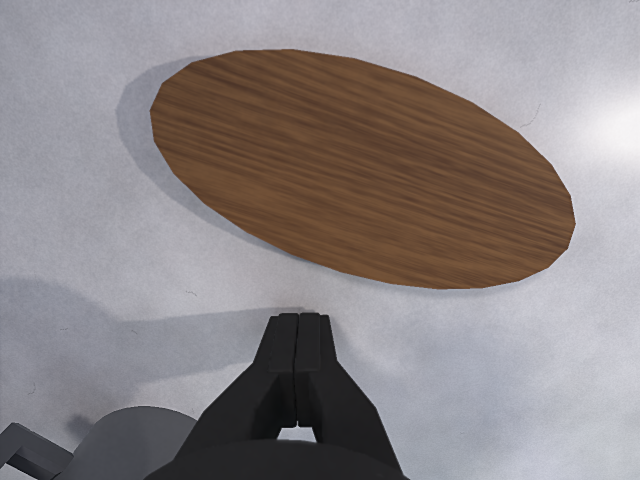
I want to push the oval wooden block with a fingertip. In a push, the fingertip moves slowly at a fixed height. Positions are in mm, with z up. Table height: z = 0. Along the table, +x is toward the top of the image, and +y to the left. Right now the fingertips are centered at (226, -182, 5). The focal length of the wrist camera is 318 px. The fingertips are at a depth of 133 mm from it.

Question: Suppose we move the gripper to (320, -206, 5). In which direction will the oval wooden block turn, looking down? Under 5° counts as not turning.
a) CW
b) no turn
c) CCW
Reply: a

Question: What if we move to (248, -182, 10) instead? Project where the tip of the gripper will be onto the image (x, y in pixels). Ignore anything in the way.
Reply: (298, 297)

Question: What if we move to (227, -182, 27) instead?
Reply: (297, 375)
